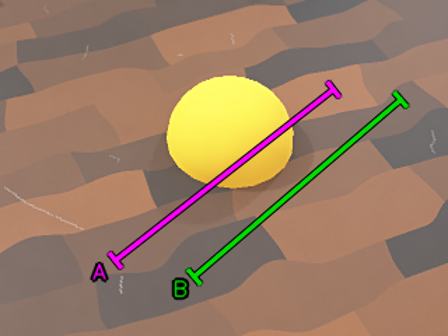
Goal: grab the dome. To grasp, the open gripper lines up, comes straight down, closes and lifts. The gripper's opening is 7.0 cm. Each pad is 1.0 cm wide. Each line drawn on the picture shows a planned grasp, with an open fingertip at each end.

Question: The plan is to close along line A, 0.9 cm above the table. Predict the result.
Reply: It slips out as the fingers close.
